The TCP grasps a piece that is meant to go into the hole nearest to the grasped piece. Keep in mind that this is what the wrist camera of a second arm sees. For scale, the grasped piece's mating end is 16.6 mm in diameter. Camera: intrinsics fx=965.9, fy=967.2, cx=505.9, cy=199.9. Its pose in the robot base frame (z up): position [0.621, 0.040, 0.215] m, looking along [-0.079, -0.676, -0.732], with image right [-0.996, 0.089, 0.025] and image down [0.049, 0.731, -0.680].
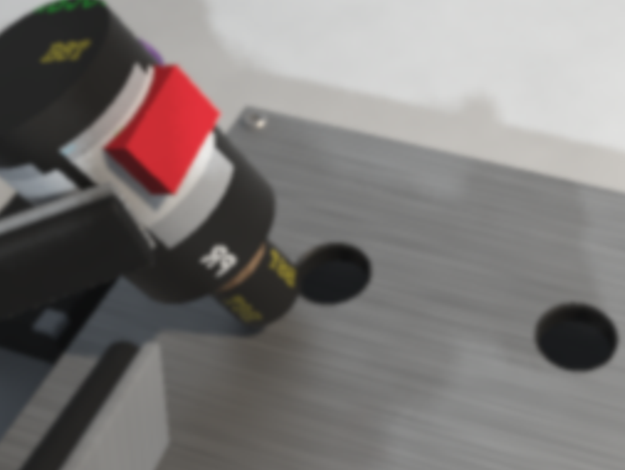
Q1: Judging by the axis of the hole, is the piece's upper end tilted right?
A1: no
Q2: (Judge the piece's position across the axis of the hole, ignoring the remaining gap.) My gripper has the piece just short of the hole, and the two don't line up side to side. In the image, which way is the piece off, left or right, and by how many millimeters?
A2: Left, 14.2 mm
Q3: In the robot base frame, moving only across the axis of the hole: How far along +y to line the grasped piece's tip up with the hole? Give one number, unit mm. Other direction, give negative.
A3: -9.8
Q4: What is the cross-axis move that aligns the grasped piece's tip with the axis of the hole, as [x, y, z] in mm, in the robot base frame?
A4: [-12.4, -9.8, 0.0]
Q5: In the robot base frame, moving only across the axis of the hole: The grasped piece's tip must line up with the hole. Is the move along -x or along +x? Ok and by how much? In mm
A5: 12.4 mm -x
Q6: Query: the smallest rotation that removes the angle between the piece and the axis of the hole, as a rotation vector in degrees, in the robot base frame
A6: [2, -23, 0]
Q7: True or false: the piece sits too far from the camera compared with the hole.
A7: False
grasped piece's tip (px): (269,295)
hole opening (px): (331,273)
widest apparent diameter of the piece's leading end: 74 px
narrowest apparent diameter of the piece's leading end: 49 px
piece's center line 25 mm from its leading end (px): (200,229)
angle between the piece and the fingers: 78°
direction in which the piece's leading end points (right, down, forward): [0.37, 0.58, 0.72]
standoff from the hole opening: 5.7 mm
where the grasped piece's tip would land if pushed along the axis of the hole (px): (273,310)
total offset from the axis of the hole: 15.8 mm
